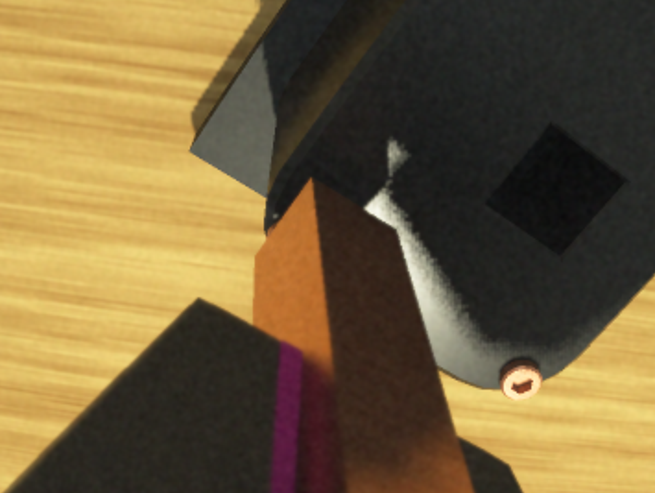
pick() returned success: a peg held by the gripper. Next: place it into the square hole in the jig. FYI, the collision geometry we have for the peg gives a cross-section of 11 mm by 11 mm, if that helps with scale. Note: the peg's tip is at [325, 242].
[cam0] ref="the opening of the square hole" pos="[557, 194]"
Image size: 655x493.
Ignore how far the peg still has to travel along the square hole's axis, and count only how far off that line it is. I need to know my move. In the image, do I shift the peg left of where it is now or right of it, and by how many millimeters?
Right of it, 26.2 mm
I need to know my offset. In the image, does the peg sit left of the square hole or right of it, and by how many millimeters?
Left of it, 26.2 mm
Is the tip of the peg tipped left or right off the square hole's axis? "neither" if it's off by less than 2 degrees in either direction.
left
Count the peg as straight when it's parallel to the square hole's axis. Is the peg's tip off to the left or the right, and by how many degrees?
The left, 2°
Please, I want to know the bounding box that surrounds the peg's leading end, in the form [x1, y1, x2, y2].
[254, 177, 396, 303]
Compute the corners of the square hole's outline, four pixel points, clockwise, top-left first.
[552, 125], [626, 183], [560, 257], [485, 205]
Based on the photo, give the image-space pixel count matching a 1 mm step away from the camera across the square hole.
7.7
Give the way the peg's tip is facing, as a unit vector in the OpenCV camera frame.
[-0.11, -0.51, 0.85]
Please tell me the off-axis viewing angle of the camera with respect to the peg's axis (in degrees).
27 degrees
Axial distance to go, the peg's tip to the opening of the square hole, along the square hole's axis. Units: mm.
6.6 mm
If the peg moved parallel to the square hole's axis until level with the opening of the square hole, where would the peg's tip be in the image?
[324, 216]
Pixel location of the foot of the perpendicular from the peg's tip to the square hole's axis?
[572, 218]
